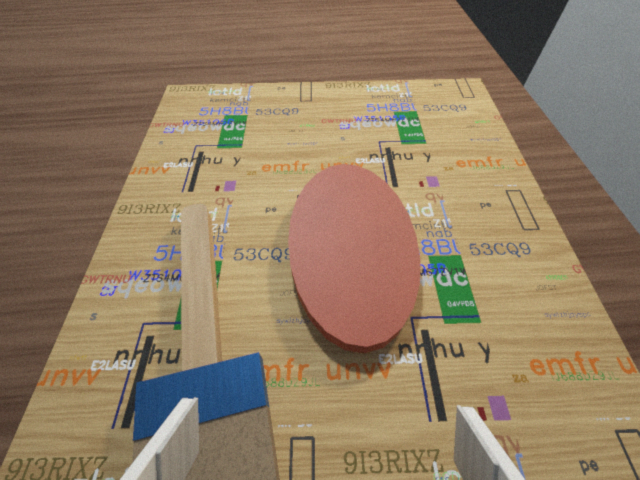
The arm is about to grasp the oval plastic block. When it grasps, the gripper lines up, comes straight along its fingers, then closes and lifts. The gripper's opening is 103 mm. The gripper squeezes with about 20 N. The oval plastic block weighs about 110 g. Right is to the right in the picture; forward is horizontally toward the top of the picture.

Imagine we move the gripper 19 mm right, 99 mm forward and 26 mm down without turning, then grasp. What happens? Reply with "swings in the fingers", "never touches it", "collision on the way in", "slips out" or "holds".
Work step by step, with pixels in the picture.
Open fingertips: (273, 251) and (435, 254)
Their height above the table: 12 mm
Way in: clear.
The fingers overlap it by 11 mm from their tips.
Width at the pads: 82 mm
Once gripped, the pads press on it about 5° from head-on.
Weight: about 110 g
Center of mass: (351, 243)
The pads can hold that.
Answer: holds

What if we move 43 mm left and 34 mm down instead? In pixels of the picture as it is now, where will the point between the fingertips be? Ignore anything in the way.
(237, 434)

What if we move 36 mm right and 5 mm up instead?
(417, 427)
